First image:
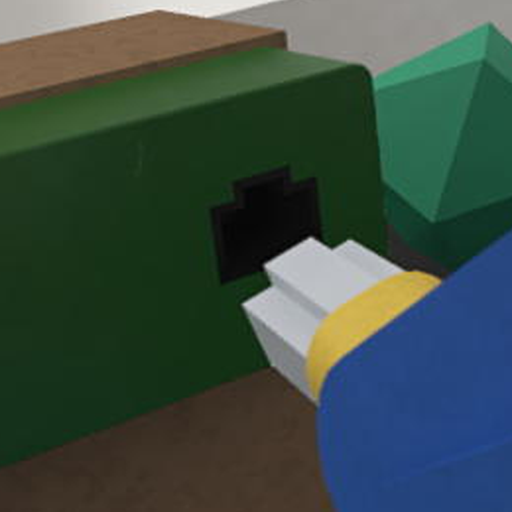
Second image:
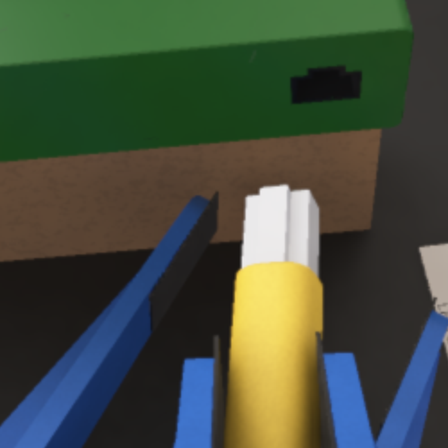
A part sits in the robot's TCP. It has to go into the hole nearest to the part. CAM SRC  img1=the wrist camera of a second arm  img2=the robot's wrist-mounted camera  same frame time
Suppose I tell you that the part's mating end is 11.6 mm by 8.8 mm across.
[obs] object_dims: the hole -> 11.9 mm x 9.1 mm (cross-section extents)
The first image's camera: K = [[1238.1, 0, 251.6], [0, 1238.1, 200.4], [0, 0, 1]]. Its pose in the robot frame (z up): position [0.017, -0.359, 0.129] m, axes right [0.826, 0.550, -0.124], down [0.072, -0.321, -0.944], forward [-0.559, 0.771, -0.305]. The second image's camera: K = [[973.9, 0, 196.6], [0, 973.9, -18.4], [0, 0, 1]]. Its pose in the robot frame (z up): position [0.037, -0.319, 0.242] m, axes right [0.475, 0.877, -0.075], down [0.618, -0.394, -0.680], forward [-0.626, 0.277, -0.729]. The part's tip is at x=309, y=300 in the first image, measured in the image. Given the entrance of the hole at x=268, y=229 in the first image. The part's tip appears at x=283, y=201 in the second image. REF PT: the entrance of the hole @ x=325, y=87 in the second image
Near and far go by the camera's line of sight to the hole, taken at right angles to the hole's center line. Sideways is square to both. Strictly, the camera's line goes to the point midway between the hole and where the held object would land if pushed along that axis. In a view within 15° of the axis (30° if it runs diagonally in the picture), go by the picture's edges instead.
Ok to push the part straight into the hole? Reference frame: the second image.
No. Swing the part's rear end 9° right, pivoting on its tip. Roll it 17° clockwise, as seen from its rear end. Move the part 11 mm right and 4 mm to the far side. Then slide it straight in.
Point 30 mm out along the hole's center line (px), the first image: x=436, y=301
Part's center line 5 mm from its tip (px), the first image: x=333, y=317
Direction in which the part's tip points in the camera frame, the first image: [-0.37, -0.23, 0.90]
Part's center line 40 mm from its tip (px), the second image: x=272, y=432
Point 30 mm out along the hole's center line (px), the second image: x=350, y=221
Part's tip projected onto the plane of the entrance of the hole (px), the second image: x=267, y=84
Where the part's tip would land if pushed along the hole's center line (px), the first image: x=174, y=234
